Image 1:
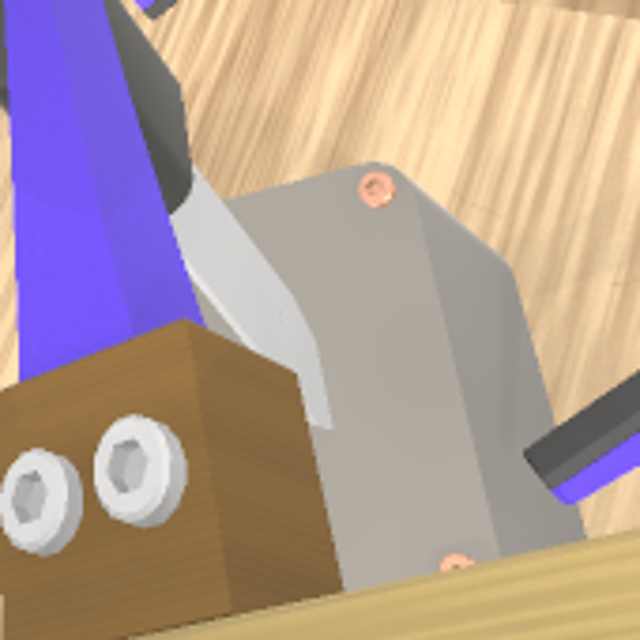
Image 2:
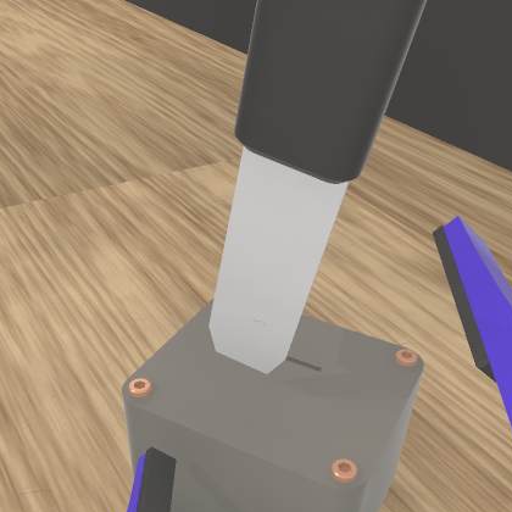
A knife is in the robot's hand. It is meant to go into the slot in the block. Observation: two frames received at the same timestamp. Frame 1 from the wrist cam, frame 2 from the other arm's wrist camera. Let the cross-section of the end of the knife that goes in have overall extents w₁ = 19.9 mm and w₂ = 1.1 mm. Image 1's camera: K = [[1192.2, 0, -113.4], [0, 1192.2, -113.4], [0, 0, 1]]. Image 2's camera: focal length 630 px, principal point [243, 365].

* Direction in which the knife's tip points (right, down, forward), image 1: [0.55, 0.69, 0.47]
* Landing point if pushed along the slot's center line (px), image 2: [240, 398]
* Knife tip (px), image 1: [322, 384]
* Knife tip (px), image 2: [241, 362]
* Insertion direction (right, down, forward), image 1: [0.66, 0.49, 0.57]
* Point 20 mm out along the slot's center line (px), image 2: [292, 297]
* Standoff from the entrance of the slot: 12.2 mm

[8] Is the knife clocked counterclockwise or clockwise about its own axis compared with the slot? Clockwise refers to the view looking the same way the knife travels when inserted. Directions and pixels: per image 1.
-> Counterclockwise

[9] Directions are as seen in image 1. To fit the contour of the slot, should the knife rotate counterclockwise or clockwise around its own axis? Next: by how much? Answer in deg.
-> Clockwise, 6°
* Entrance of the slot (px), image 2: [286, 356]

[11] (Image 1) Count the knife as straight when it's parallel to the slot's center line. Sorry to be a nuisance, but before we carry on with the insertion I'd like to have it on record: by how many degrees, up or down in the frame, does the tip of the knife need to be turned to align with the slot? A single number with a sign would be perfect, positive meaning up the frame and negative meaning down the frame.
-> +14°

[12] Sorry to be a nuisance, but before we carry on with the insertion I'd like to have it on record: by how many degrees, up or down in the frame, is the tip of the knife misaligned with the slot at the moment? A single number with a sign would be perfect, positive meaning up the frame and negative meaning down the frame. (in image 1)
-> -14°
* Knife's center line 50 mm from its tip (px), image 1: [174, 194]

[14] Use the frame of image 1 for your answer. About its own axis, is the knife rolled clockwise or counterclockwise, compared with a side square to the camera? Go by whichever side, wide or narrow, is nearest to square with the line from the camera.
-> Clockwise
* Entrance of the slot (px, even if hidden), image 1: [230, 404]

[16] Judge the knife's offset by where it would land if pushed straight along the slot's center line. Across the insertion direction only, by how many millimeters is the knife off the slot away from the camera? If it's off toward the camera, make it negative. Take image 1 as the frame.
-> -19.7 mm

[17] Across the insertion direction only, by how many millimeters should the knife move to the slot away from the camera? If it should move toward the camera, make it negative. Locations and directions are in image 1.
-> +19.7 mm
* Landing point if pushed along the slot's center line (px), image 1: [358, 404]
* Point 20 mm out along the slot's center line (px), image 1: [167, 373]
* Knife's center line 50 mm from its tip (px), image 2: [287, 194]

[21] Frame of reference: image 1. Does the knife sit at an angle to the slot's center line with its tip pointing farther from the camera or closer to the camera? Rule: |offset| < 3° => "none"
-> none
